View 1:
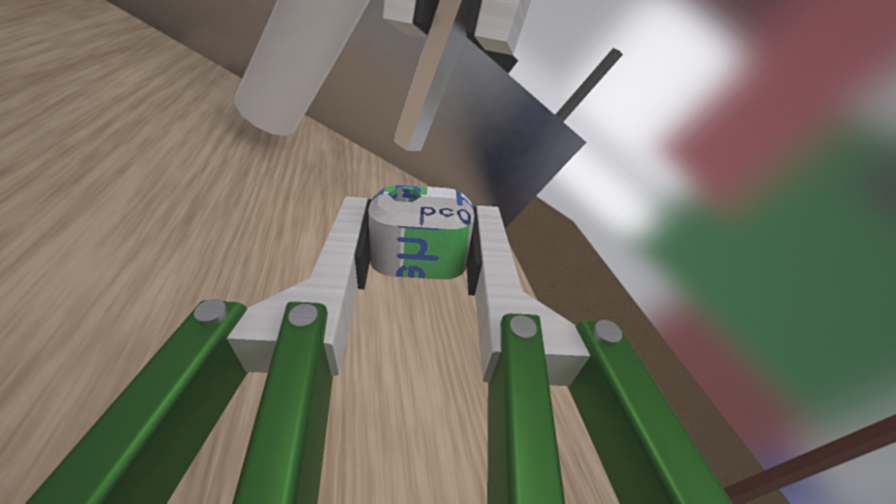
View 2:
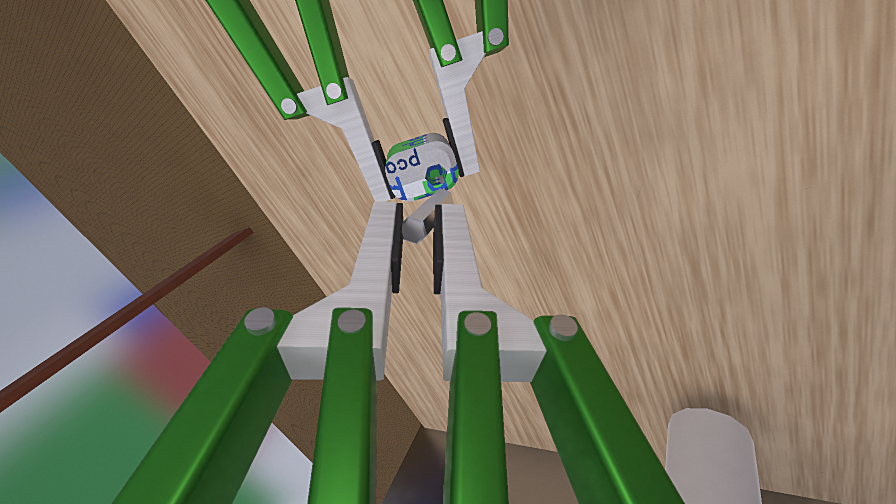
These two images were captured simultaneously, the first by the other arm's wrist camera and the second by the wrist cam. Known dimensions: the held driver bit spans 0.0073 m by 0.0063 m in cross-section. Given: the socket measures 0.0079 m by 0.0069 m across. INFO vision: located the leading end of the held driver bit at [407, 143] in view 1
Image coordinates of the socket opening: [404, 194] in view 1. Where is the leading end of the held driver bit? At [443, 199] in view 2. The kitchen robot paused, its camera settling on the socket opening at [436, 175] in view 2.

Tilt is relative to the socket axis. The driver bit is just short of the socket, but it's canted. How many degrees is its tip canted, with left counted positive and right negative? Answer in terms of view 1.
+15.8°
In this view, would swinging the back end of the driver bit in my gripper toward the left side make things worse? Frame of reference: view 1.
No
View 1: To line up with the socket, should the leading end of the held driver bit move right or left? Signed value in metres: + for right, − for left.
0.000
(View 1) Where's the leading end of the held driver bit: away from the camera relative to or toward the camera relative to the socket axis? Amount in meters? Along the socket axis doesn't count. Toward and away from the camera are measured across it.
0.005 m away
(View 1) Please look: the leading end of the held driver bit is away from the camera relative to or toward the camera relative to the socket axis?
Away
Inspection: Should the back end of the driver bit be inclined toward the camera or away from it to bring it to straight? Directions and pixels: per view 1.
The back end should be inclined 12.6° away from the camera.
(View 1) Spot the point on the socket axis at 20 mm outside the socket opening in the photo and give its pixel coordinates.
[407, 104]
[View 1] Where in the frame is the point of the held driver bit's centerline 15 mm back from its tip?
[430, 80]
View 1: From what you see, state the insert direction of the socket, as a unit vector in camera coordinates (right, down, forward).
[-0.08, 0.82, 0.57]
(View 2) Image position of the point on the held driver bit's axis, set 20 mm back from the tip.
[425, 217]
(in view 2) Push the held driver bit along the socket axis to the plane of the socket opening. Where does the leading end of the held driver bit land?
[440, 188]
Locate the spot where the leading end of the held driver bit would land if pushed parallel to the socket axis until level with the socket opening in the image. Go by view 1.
[406, 185]
